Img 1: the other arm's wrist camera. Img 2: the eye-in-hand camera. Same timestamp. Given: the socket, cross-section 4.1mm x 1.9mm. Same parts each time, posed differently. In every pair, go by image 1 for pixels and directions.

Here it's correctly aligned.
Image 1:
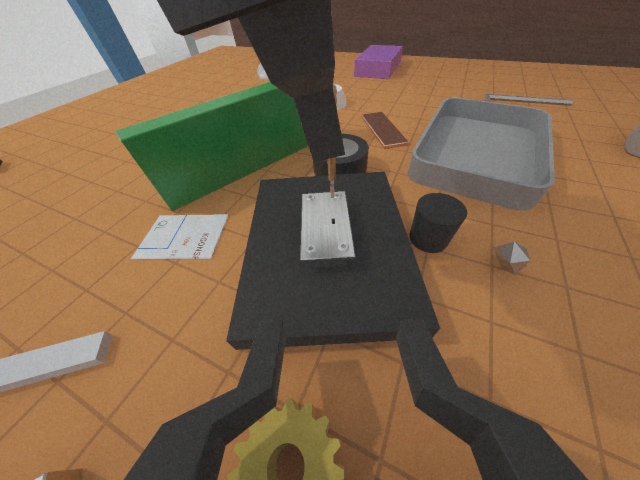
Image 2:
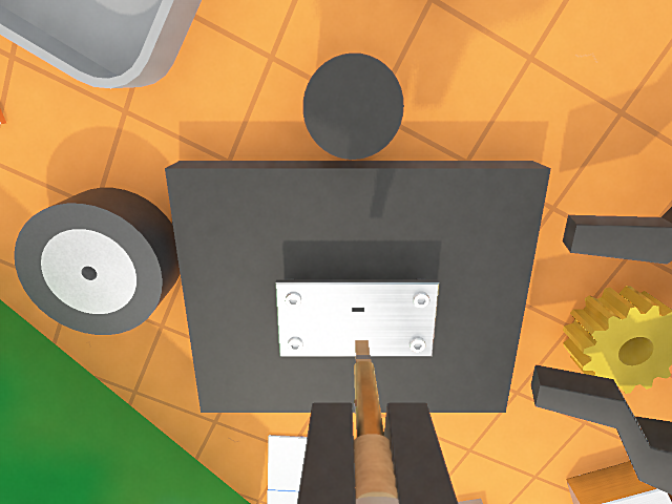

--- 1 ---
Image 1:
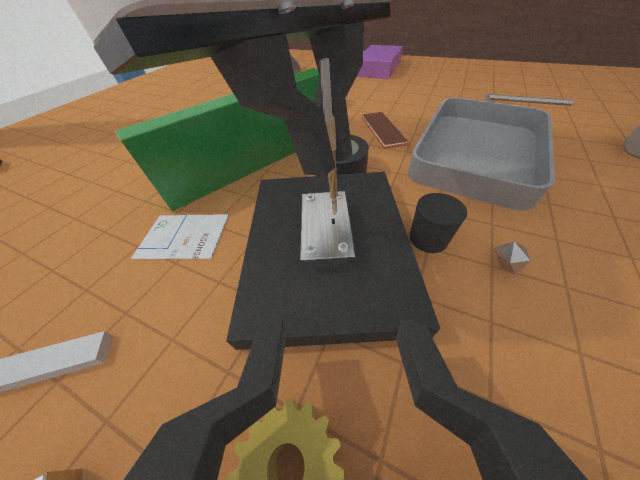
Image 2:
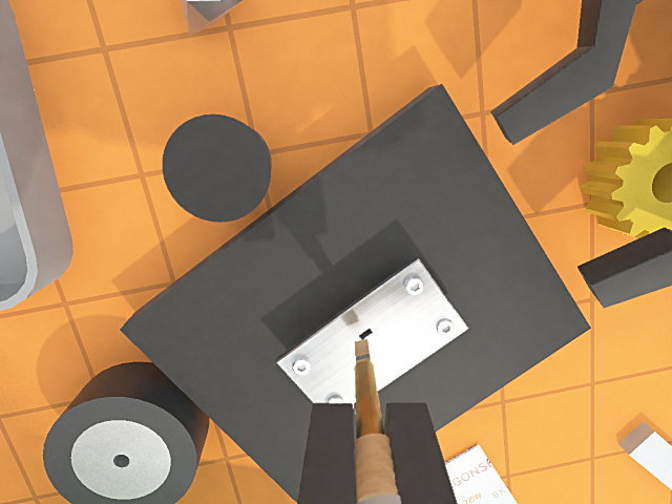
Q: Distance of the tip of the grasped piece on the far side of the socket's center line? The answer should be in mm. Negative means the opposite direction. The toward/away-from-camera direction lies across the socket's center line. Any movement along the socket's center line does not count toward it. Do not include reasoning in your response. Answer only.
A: 2

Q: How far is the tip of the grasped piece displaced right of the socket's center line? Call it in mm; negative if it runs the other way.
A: 1

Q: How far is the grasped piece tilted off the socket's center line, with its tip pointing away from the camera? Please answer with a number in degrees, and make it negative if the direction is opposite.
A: -7

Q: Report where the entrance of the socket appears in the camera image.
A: (333, 221)

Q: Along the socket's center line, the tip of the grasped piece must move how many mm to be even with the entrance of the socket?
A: 5 mm

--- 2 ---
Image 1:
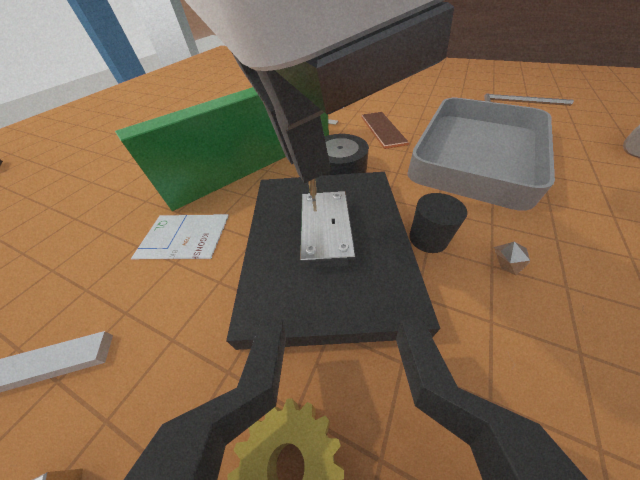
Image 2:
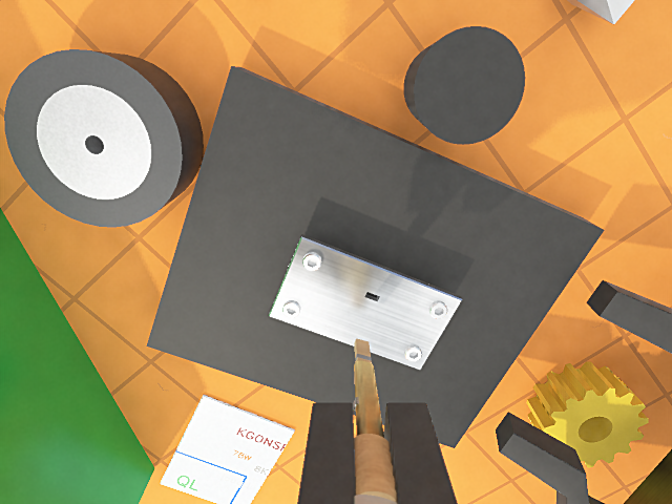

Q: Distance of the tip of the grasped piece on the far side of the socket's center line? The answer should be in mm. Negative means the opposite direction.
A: 0

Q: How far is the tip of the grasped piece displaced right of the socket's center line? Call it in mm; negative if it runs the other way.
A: -10

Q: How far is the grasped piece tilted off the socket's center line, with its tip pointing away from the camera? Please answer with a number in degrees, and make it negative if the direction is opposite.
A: 0

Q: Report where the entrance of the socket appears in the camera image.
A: (333, 221)

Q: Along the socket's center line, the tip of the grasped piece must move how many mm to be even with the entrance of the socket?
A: 10 mm
